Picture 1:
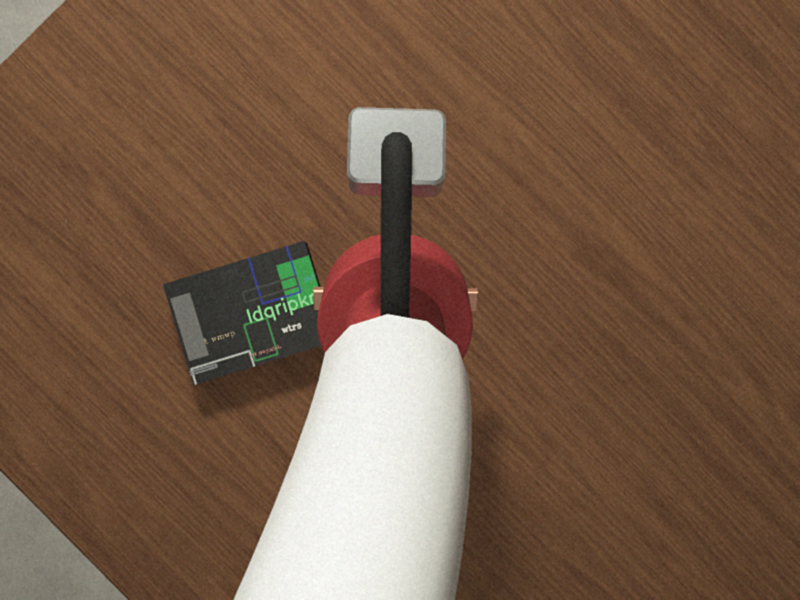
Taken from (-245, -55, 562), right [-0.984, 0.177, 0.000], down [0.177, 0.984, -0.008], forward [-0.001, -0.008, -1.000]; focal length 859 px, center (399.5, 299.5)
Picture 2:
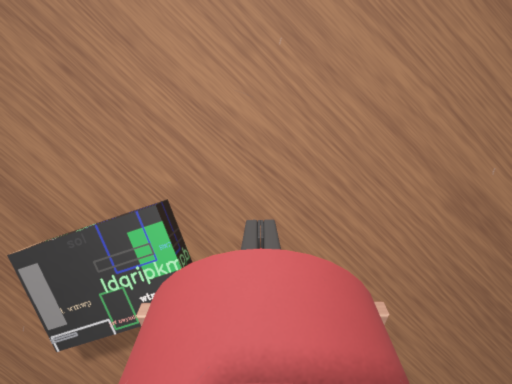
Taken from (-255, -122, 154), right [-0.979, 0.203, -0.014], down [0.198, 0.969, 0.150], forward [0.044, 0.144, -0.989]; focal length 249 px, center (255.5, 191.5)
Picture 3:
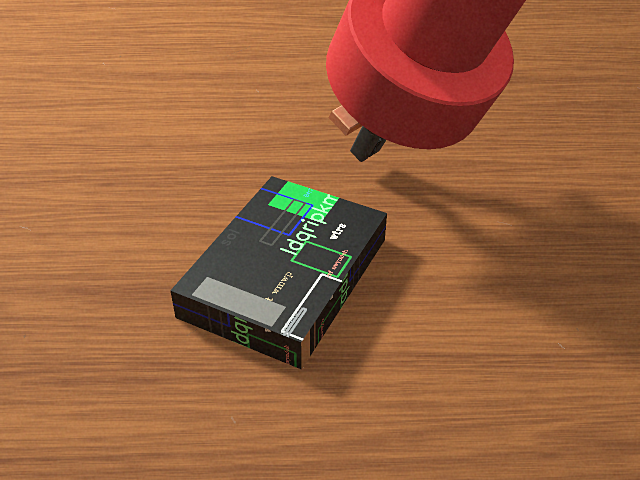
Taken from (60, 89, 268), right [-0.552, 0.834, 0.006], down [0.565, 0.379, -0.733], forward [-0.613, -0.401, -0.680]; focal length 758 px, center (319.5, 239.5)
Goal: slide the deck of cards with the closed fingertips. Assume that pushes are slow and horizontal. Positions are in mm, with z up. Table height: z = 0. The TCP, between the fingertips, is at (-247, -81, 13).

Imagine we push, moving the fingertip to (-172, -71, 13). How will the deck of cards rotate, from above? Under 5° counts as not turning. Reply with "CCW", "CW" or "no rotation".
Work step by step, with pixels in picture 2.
The push goes from (260, 226) to (141, 266).
In picture 2, it goes mostly left.
The center of mass is at (112, 274). Projected to the push's height, it's at (109, 277).
The push's line passes through the center of mass.
Pushing left, through the center of mass, slides it with almost no turn.
Answer: no rotation

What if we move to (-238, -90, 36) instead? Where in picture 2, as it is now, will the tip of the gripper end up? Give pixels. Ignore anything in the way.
(239, 227)

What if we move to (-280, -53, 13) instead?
(324, 260)
